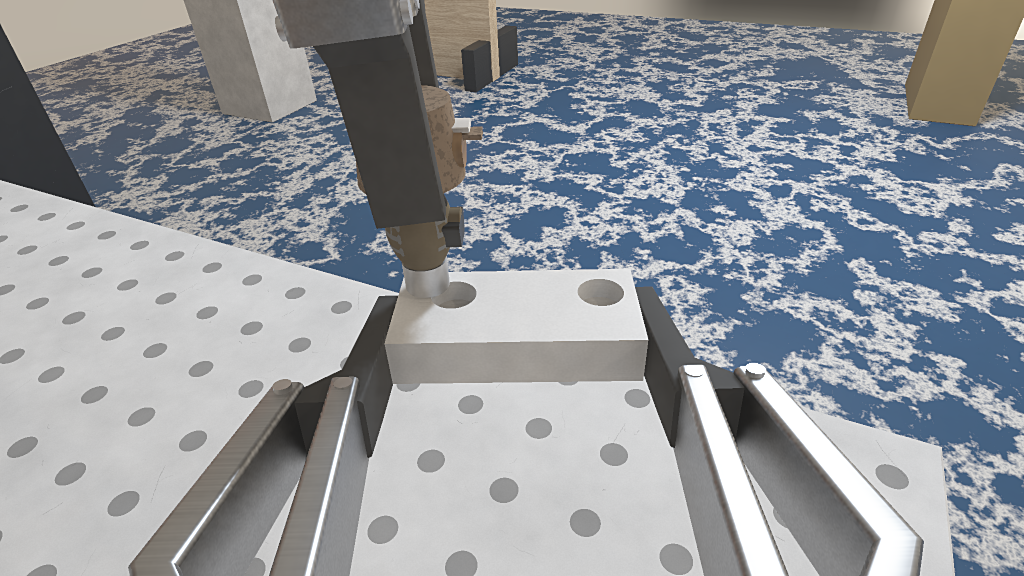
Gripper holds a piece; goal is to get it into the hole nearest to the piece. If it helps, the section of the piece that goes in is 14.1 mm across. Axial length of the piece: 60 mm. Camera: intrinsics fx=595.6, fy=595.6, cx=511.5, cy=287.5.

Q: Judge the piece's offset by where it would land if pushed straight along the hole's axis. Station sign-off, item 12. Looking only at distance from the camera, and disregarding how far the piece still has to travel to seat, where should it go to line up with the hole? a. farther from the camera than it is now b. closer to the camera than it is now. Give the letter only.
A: b
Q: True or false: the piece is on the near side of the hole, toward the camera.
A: False
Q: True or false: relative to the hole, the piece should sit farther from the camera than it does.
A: False
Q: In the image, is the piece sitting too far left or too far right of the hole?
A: Left
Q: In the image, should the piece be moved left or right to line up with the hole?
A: Right
